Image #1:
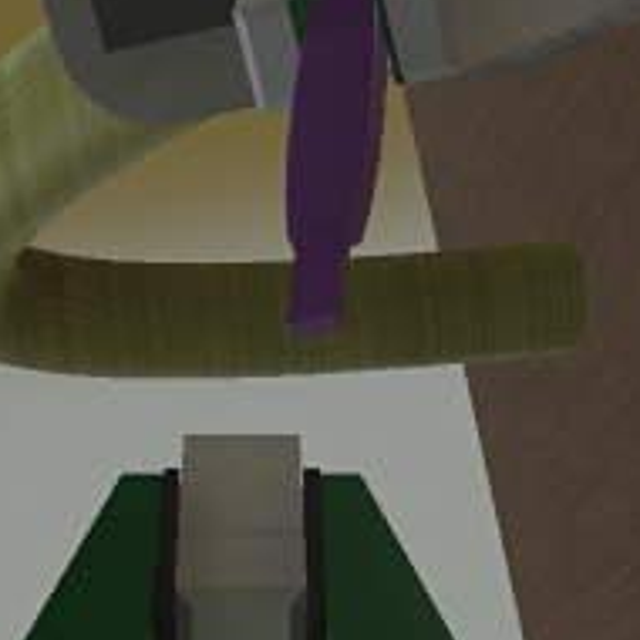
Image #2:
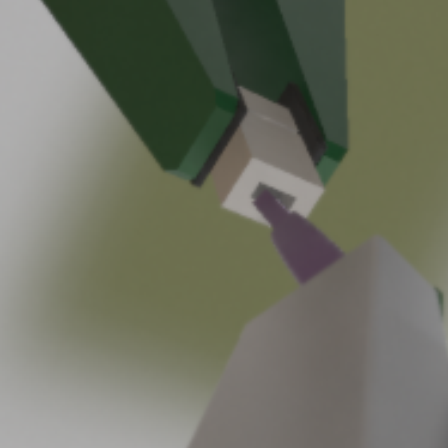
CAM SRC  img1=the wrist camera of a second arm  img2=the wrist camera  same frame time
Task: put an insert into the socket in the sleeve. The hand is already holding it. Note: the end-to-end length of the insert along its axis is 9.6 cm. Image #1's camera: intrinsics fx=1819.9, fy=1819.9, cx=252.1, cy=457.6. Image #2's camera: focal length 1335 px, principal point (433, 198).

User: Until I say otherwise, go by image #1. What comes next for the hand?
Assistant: Swing the insert's tail end 6° left and 14° away from the camera, pivoting on its leading end. Roll it 18° counterclockwise, as seen from its tail end. Shift the insert 7.3 mm left and 5.4 mm away from the camera. Then slide it straight in.

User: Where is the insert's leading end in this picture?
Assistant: (314, 327)

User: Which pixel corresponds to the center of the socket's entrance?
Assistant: (242, 469)

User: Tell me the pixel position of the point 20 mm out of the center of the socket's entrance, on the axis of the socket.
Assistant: (243, 360)

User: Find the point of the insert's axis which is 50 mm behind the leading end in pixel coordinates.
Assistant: (346, 34)

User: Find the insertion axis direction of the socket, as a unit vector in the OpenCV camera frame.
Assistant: [0.00, 0.55, -0.83]

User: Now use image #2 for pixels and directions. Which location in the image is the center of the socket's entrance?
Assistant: (273, 197)

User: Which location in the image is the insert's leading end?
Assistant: (274, 210)

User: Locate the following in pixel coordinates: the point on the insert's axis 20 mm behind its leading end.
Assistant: (322, 264)

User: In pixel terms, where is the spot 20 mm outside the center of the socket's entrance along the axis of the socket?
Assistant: (308, 286)

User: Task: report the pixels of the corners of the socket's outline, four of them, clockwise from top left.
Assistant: (259, 181), (297, 198), (287, 213), (249, 197)

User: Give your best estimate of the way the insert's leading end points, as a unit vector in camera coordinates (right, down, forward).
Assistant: [-0.34, -0.25, 0.91]

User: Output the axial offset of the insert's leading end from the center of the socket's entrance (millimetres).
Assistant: 17.0 mm

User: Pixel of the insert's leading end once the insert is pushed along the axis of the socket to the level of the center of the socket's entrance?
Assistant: (247, 139)

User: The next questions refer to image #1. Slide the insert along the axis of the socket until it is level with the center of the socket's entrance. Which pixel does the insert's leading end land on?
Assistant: (320, 418)
